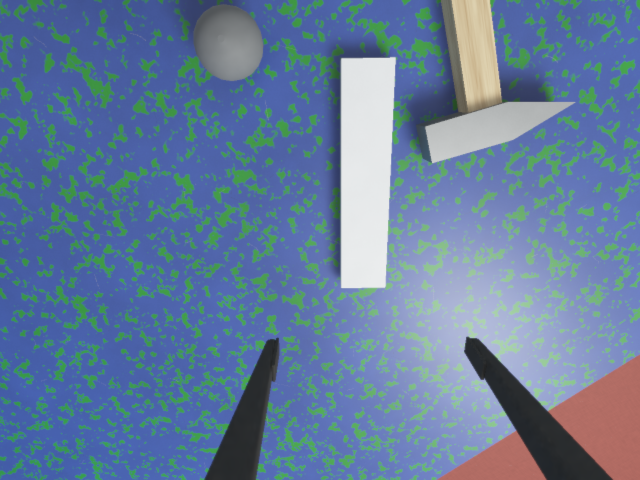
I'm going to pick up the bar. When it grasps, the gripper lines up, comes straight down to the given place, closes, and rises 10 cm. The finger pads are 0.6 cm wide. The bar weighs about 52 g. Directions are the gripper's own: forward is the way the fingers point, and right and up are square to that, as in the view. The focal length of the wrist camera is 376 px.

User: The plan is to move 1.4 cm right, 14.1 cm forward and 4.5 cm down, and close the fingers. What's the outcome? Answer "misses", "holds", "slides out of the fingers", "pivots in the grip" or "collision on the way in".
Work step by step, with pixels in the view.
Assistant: Open fingertips: (317, 281) and (403, 281)
Their height above the table: 0.5 cm
Way in: clear.
The fingers overlap it by 0.7 cm from their tips.
Width at the pads: 3.1 cm
Once gripped, the pads press on it head-on.
Weight: about 52 g
Center of mass: (364, 182), 7.4 cm horizontally from the middle of where it's gripped
The pads can hold that.
Answer: holds

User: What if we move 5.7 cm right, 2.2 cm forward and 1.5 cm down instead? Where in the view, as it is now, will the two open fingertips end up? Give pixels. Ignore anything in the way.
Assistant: (425, 342) and (579, 341)

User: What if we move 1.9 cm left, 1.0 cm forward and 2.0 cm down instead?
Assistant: (233, 373) and (398, 372)
